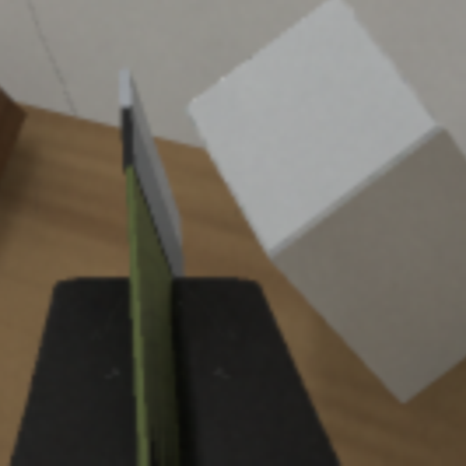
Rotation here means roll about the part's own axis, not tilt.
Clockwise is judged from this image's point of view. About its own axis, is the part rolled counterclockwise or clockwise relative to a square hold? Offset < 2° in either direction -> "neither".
counterclockwise
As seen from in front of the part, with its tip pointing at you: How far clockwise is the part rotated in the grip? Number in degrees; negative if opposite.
15.0
